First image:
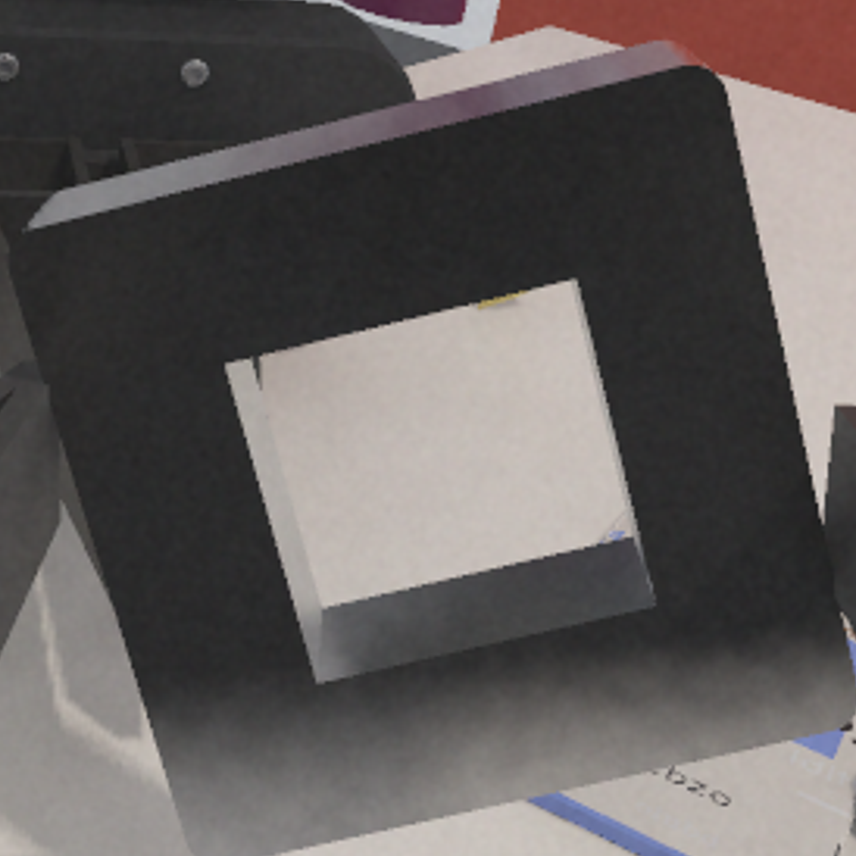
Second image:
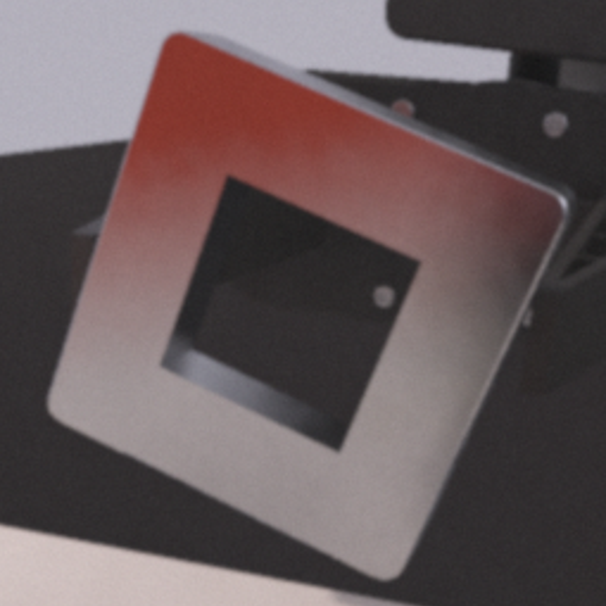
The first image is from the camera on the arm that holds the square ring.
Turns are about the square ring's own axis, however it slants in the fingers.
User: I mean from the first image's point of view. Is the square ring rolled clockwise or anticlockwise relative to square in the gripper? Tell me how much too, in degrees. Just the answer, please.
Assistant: 17 deg anticlockwise
